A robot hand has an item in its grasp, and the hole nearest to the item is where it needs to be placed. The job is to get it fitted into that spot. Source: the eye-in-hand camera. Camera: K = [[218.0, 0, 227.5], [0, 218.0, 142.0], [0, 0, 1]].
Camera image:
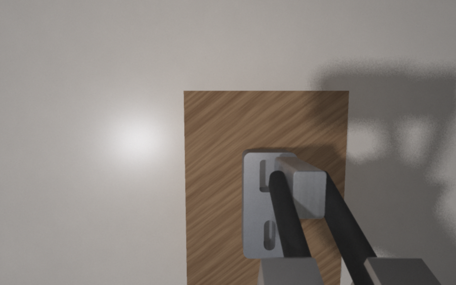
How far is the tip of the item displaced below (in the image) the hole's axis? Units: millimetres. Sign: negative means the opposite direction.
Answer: -3.9

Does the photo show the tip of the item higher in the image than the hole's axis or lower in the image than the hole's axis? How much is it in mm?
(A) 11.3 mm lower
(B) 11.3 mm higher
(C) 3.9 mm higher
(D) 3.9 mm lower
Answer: C

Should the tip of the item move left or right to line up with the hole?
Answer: left

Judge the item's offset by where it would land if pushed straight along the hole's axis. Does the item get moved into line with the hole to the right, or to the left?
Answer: left
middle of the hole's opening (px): (270, 176)
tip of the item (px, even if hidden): (285, 174)
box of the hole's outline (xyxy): [259, 159, 281, 192]
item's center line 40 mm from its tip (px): (308, 194)
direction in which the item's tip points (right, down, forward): [0.00, -0.09, 1.00]
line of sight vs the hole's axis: 17°
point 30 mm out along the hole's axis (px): (281, 189)
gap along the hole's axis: 10.2 mm
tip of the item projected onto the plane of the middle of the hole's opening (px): (281, 170)
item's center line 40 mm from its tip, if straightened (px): (308, 193)
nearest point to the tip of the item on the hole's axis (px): (273, 179)
